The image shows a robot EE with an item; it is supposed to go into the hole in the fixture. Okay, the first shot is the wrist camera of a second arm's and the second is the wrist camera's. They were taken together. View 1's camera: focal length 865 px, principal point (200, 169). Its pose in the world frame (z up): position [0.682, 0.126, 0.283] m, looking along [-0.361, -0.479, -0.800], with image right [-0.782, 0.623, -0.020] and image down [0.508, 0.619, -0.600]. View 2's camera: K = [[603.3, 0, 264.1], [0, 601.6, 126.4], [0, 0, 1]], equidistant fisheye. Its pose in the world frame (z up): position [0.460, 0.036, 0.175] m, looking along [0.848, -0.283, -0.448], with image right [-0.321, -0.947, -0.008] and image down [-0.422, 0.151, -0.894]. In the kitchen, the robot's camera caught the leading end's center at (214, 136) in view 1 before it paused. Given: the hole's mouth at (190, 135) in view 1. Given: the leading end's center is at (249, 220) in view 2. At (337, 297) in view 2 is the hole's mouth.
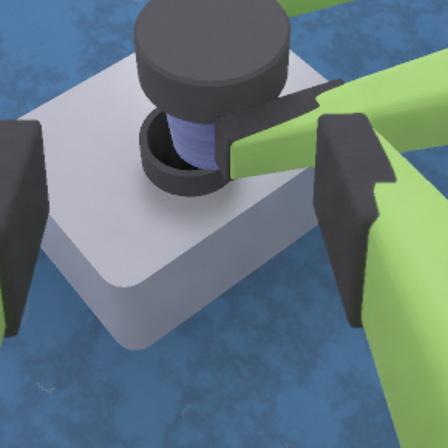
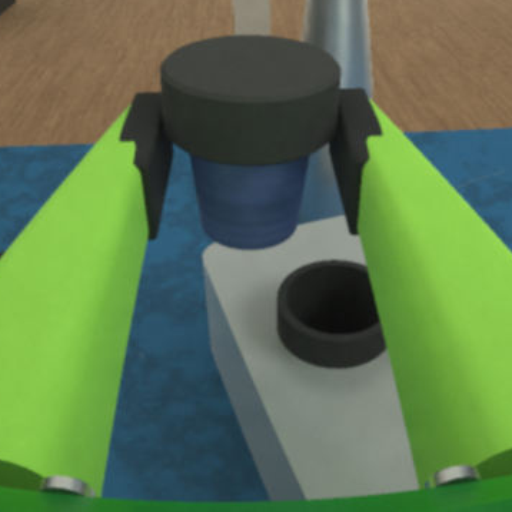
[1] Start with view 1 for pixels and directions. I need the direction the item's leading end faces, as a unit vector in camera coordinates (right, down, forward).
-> [0.03, 0.62, 0.78]

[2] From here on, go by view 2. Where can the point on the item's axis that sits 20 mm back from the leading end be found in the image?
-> (249, 153)

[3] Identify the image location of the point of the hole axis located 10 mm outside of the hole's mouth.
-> (340, 271)

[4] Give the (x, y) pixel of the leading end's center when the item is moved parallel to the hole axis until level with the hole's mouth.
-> (251, 298)

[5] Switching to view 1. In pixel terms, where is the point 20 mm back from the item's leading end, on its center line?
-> (213, 90)

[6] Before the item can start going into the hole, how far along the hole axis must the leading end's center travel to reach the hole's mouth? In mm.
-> 27.6 mm

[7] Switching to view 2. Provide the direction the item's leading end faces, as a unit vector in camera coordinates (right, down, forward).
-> [-0.02, 0.89, 0.45]

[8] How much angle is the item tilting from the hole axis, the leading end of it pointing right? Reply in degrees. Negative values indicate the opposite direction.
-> -2

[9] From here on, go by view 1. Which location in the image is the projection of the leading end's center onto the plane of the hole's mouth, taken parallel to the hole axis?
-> (215, 191)

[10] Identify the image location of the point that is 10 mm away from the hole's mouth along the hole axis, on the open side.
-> (189, 116)

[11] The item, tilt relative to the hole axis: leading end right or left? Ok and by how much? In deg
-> 0°
